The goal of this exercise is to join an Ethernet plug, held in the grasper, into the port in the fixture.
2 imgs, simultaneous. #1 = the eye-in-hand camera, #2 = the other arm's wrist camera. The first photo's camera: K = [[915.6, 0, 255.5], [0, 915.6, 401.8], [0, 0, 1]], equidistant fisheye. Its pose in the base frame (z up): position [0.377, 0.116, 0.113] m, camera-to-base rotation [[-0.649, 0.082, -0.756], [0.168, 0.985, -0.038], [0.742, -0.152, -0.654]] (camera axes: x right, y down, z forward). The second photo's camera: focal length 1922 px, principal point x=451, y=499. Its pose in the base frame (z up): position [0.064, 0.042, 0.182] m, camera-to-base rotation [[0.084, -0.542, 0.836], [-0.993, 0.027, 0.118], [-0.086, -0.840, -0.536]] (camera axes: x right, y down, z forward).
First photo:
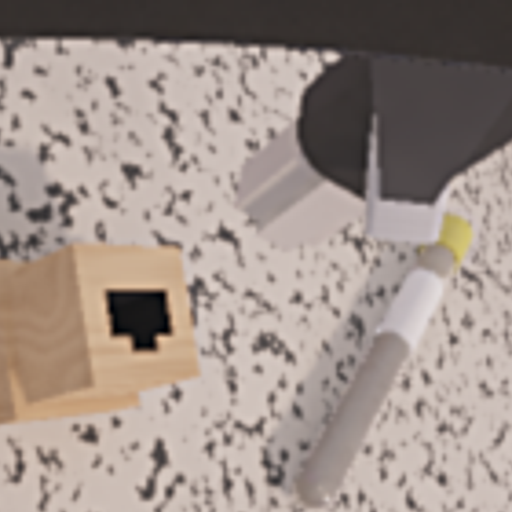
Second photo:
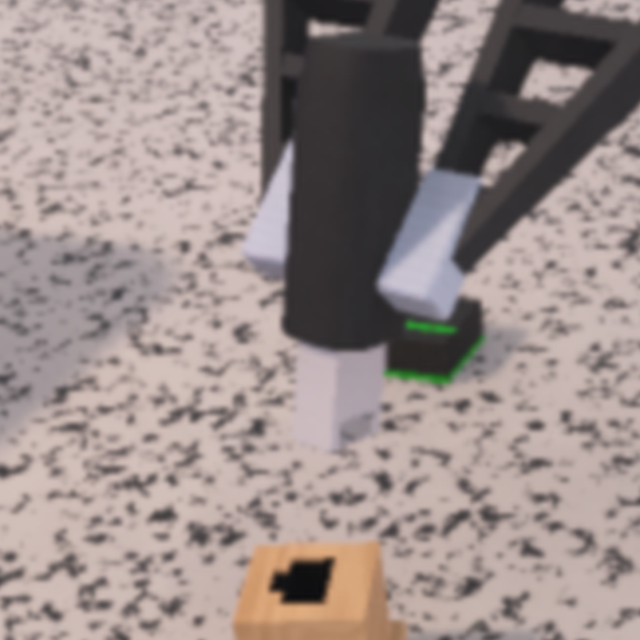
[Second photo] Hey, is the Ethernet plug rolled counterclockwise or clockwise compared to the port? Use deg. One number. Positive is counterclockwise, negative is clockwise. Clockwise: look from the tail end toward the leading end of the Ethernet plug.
-28
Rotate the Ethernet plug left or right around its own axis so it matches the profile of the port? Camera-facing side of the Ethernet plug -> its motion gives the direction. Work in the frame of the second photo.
Right
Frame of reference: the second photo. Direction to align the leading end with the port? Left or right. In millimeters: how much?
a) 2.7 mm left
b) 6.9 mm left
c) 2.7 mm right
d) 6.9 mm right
b
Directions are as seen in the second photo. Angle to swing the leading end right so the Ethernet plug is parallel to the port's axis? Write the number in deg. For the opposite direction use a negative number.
12
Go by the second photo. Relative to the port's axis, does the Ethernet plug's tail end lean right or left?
Right
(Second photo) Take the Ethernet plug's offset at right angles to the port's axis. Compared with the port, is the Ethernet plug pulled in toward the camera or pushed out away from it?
Pulled in
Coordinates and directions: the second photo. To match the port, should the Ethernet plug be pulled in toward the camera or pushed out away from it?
Pushed out
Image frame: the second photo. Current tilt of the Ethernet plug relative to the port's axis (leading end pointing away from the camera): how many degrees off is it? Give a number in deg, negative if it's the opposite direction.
-10
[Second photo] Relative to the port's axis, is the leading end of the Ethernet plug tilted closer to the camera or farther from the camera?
Closer
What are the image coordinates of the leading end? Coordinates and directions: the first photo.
x=276, y=207
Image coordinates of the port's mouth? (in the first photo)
x=139, y=312
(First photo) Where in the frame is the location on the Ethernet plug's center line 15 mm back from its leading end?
x=354, y=148
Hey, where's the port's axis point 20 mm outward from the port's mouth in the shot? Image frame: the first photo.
x=247, y=276
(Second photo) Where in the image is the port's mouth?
x=307, y=581
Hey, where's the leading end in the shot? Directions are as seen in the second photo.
x=335, y=437
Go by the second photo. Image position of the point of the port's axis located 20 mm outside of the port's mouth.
x=289, y=465
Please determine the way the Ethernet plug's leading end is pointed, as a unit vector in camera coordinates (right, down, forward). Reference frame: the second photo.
[-0.09, 0.93, 0.36]
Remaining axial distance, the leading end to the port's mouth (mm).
25.2 mm
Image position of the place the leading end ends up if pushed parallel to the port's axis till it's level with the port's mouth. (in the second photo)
x=356, y=585
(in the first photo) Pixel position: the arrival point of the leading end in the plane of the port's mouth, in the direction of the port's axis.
x=139, y=260
